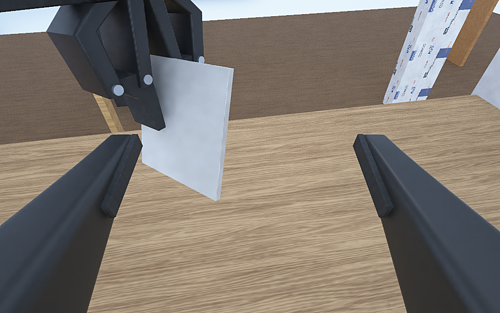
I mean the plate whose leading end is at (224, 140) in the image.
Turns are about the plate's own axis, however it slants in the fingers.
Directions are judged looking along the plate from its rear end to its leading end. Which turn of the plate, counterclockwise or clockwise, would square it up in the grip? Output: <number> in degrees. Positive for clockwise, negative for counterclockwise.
18
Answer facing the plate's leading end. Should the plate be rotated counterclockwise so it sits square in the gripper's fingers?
yes
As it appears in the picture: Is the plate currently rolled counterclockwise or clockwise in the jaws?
clockwise
